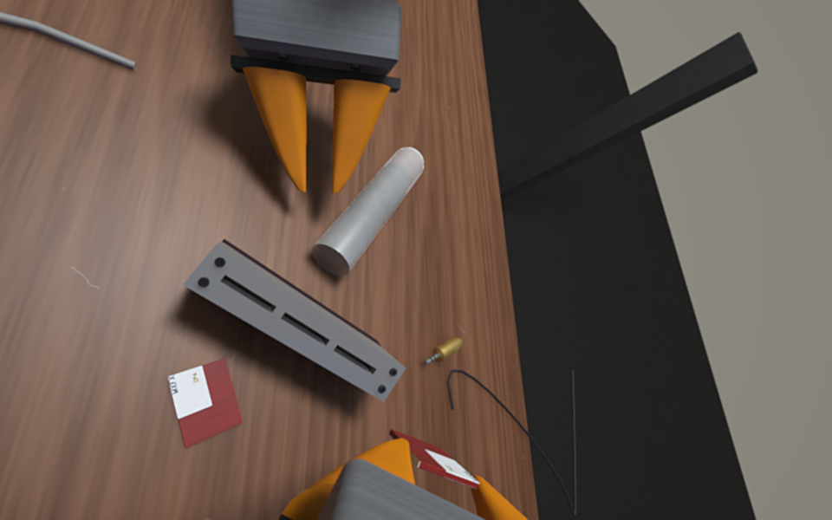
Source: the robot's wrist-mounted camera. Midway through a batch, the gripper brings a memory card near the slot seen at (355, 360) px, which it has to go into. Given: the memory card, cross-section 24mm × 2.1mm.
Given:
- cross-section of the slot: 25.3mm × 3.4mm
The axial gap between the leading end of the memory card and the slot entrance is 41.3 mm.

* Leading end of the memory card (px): (414, 440)
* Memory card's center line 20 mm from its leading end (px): (434, 460)
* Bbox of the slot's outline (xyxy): [333, 344, 376, 374]
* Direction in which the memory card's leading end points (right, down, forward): [-0.34, 0.11, 0.93]
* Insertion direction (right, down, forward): [-0.41, -0.08, 0.91]
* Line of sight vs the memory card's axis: 28.6°

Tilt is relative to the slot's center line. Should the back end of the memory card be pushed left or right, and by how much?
Right, 3.9°

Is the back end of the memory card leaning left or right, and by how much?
Left, 3.9°

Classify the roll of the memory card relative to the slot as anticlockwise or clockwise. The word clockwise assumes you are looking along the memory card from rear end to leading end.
Anticlockwise

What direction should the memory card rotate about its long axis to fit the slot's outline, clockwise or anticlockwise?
Clockwise

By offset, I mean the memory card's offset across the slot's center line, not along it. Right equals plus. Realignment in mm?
-13.1 mm

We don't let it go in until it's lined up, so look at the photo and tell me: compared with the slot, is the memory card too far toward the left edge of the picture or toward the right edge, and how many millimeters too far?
Toward the right edge, 13.1 mm

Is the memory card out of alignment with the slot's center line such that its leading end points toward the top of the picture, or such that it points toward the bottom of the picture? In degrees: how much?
Down, 11.2°

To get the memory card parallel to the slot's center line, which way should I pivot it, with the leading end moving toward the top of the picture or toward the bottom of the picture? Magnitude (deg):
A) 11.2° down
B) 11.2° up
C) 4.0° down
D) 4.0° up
B

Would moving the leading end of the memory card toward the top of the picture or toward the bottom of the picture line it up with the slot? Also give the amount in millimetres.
Up, 22.1 mm

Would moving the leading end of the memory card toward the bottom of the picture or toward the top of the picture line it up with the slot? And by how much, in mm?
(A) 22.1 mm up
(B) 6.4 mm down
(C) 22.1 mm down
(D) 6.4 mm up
A
